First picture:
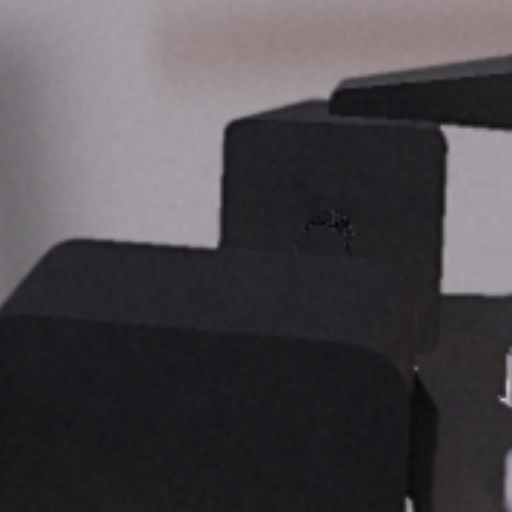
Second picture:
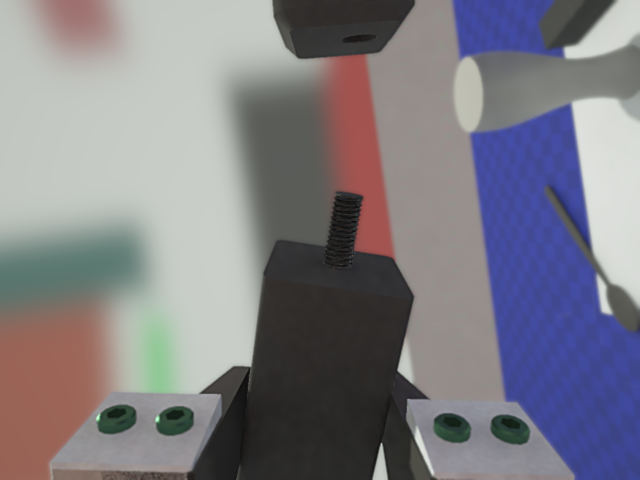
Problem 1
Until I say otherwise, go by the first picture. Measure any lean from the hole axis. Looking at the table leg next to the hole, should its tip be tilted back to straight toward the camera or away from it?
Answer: Its tip should be tilted back away from the camera.
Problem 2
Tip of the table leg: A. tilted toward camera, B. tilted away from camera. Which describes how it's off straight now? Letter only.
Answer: A
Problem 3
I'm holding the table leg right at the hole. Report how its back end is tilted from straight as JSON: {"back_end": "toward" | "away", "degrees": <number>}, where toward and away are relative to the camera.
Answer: {"back_end": "away", "degrees": 13}
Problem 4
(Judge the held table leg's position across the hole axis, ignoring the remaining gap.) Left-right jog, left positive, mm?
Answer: 4.2 mm
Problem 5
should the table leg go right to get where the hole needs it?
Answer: no
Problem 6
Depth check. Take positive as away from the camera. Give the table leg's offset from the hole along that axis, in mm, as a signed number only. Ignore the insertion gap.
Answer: +2.7
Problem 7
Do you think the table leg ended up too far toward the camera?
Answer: No
